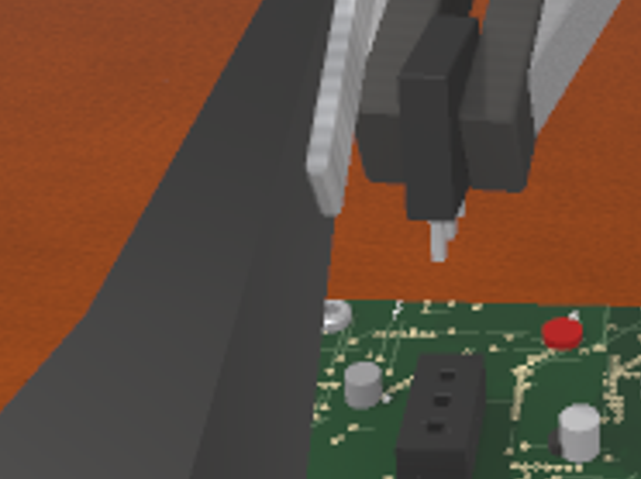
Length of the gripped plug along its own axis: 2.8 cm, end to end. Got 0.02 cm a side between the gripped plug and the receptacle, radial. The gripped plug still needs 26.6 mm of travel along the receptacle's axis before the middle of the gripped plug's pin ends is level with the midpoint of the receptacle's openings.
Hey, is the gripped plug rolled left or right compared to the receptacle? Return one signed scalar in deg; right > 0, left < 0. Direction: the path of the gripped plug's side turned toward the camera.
-6
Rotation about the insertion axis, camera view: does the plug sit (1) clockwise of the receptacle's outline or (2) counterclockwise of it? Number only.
1
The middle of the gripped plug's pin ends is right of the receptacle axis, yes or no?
yes
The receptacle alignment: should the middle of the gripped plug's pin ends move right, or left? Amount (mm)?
2.0 mm left
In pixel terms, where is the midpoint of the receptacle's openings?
(441, 399)
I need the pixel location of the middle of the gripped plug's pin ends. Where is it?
(449, 235)
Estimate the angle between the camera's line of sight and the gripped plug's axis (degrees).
56
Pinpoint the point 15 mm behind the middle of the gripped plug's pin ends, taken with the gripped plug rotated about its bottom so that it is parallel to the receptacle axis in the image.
(445, 135)
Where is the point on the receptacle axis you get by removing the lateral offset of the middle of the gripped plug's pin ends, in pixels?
(434, 235)
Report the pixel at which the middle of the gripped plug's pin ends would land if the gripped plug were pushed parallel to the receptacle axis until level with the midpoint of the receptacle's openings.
(456, 399)
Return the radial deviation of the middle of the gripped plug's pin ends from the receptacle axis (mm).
2.0
